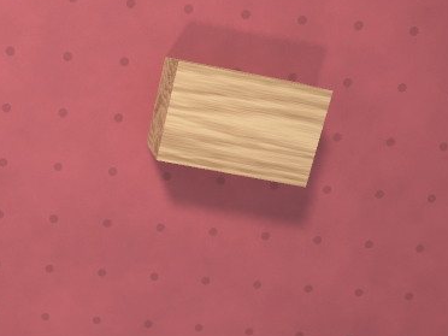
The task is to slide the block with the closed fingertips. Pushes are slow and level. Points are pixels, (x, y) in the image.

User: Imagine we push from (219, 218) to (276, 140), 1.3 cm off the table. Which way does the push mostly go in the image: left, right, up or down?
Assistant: up

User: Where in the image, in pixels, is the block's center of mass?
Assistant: (232, 119)

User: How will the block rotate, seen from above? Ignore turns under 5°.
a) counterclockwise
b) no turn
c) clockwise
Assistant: a
